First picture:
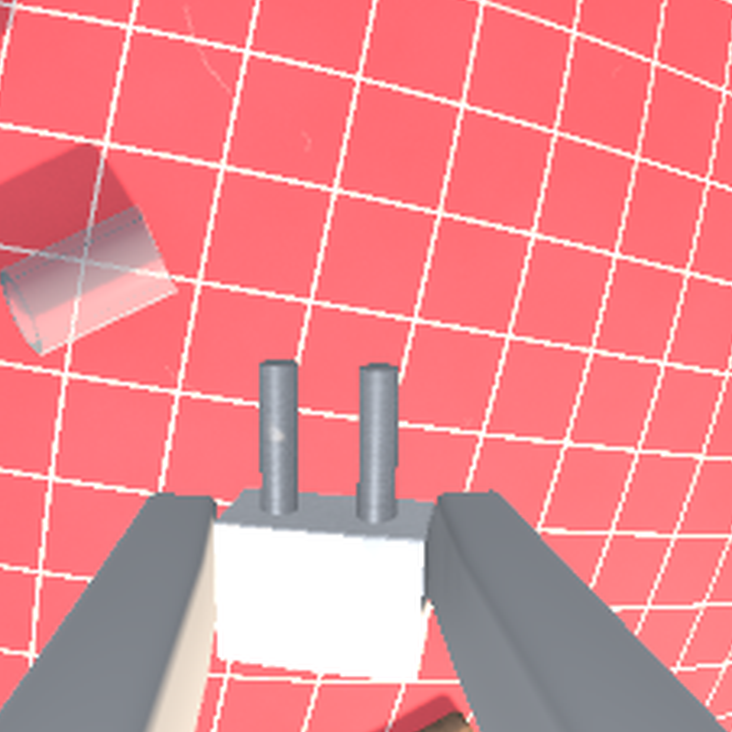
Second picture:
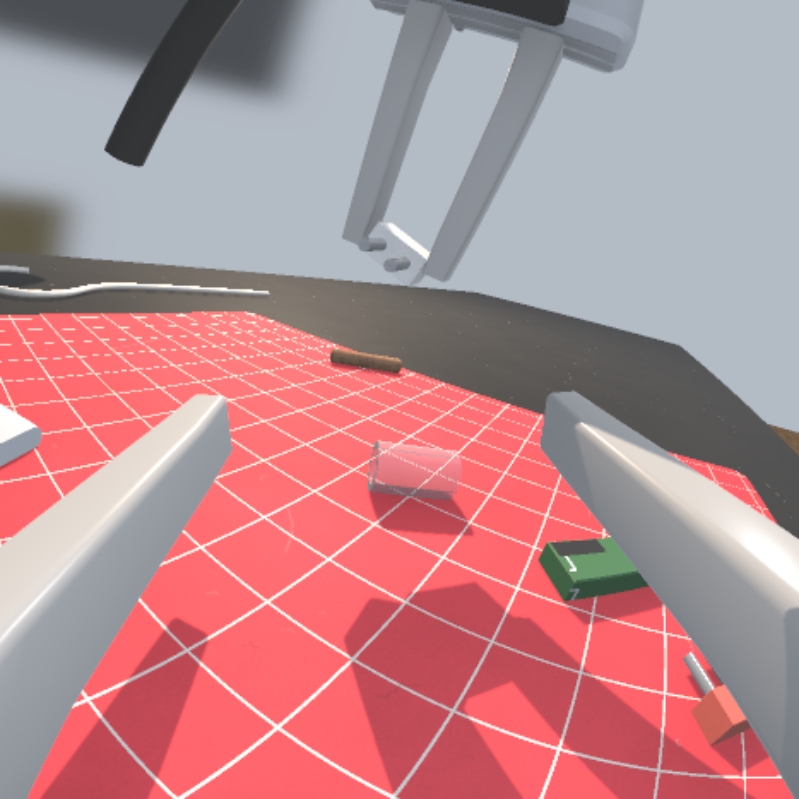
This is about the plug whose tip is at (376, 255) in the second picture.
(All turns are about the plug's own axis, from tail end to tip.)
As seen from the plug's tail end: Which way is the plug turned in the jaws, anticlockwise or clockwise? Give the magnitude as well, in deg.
15 degrees anticlockwise
